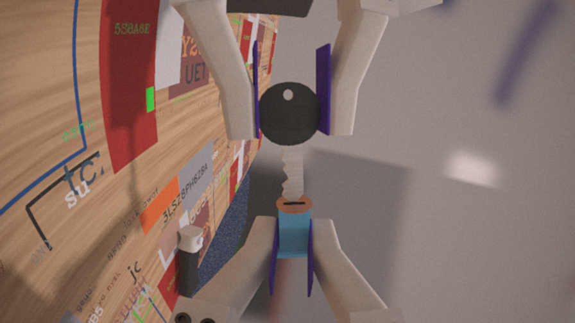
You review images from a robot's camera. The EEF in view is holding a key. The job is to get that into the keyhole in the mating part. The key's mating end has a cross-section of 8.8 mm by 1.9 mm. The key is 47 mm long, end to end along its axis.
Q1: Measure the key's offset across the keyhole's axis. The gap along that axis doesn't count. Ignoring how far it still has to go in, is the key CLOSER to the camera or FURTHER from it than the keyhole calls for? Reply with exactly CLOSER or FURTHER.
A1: FURTHER
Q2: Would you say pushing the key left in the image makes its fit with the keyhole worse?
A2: Yes
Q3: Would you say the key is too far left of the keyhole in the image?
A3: Yes
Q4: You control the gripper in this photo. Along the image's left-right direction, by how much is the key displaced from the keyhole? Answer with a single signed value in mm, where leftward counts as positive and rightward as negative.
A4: +1 mm
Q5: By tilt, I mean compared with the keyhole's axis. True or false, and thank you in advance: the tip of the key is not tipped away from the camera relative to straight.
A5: True
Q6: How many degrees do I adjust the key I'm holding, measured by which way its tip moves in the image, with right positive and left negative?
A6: -4°
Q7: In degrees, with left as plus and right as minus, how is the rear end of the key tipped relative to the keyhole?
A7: +4°
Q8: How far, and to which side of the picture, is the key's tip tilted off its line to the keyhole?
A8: 4° to the right
